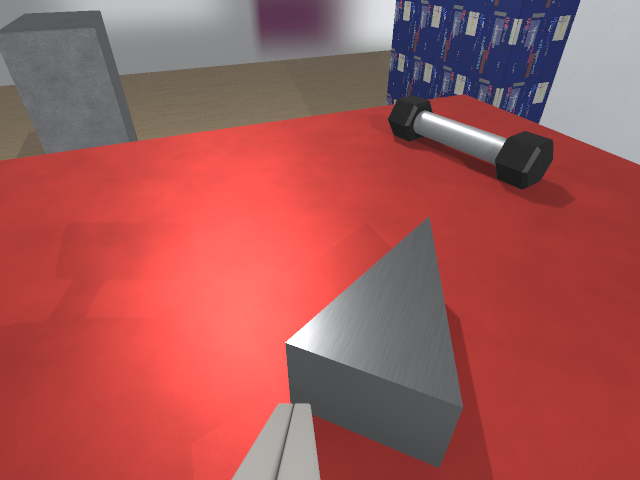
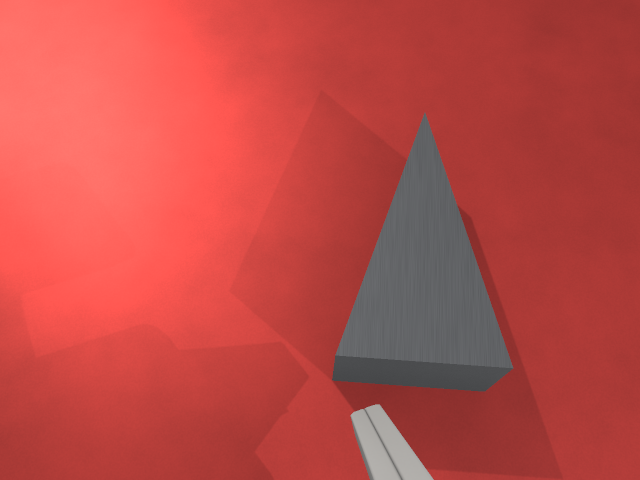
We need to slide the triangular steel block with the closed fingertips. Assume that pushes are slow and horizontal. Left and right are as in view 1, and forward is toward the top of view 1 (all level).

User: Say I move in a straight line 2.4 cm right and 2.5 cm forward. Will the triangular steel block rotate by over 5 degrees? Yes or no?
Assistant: No
